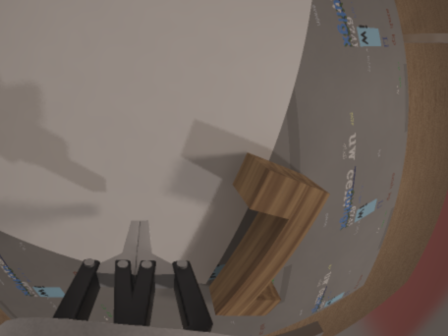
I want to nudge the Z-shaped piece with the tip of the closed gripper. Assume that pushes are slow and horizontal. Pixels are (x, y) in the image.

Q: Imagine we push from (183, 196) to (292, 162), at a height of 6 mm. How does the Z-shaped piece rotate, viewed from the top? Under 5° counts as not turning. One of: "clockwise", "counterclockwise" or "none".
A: clockwise
